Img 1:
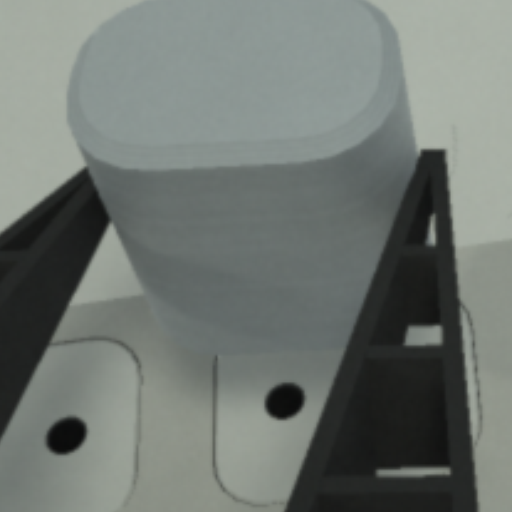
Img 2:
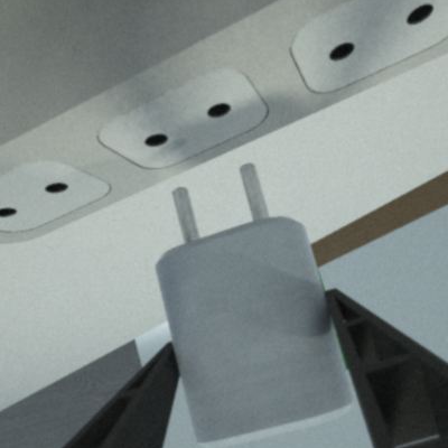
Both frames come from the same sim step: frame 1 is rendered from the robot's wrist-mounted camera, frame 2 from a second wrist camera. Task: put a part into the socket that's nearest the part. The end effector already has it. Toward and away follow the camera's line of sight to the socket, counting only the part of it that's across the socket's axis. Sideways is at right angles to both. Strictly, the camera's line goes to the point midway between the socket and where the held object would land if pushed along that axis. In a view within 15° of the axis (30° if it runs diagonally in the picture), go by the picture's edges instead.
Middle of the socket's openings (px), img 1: [345, 391]
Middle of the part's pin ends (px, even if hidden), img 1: [314, 336]
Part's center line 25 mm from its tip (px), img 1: [287, 247]
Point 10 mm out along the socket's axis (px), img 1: [334, 361]
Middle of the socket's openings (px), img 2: [187, 125]
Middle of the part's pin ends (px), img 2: [212, 178]
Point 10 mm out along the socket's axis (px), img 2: [197, 159]
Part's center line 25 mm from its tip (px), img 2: [236, 269]
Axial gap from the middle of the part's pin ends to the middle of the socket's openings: 0.0155 m
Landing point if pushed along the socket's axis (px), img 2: [196, 125]
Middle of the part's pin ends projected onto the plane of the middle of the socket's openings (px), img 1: [332, 383]
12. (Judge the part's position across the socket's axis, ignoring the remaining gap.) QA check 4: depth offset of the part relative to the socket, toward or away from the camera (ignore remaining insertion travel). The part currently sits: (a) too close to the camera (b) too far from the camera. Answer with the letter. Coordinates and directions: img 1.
b
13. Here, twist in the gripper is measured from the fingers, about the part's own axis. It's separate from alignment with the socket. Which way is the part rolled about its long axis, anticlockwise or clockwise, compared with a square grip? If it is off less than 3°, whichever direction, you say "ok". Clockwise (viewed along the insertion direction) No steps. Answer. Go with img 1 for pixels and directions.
Anticlockwise
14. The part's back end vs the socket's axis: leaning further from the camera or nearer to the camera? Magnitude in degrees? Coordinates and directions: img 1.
0°
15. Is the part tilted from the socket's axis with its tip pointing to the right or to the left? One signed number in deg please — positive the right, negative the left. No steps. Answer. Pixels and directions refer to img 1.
-3
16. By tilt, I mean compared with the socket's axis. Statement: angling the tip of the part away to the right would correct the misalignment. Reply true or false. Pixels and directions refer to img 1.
true
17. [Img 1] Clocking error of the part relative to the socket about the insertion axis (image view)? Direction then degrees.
CW 5 deg
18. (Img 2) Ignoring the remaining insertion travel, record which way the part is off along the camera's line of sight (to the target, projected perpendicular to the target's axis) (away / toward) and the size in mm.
Away, 1.1 mm
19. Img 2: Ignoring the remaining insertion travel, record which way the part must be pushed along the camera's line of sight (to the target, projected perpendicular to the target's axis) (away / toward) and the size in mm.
Toward, 1.1 mm
